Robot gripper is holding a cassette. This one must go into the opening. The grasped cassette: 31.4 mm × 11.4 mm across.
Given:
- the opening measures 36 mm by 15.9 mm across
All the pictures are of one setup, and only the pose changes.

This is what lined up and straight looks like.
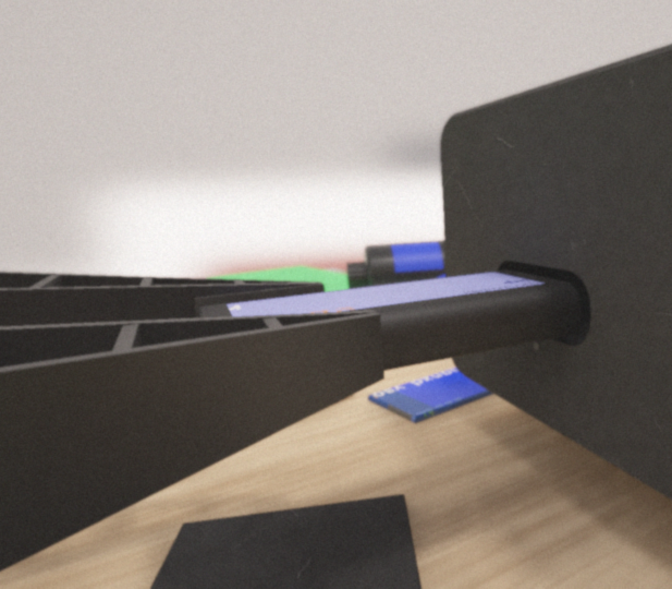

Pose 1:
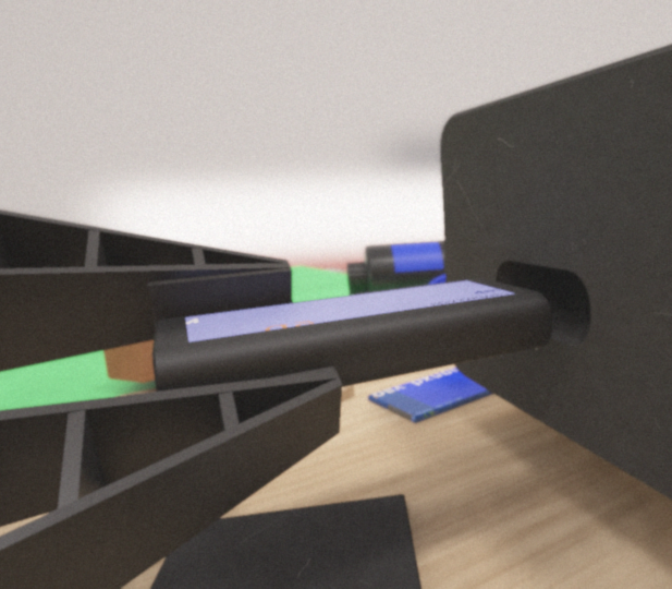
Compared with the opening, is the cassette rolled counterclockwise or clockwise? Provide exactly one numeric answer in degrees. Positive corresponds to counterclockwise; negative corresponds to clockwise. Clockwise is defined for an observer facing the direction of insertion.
0

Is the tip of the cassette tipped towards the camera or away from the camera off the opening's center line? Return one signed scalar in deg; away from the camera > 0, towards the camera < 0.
0

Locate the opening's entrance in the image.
[536, 299]
